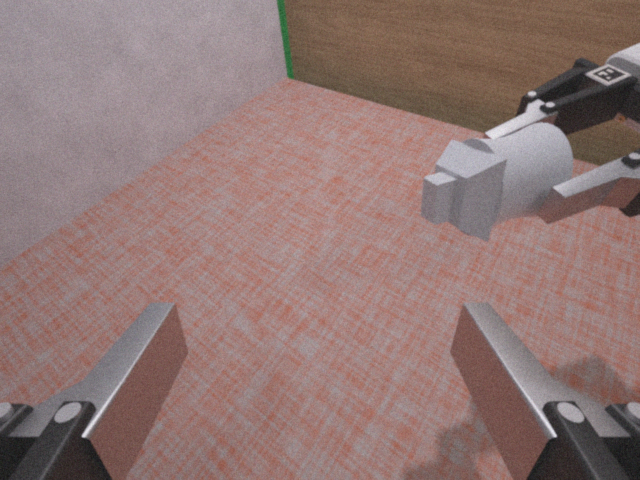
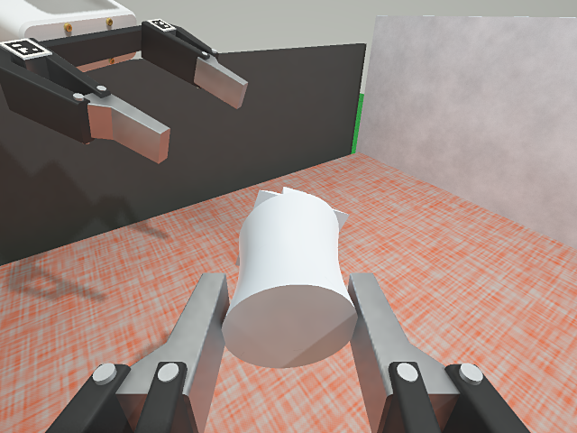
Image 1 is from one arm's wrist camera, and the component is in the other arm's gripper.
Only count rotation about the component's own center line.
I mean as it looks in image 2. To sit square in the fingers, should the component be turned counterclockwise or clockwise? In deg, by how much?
counterclockwise, 18°
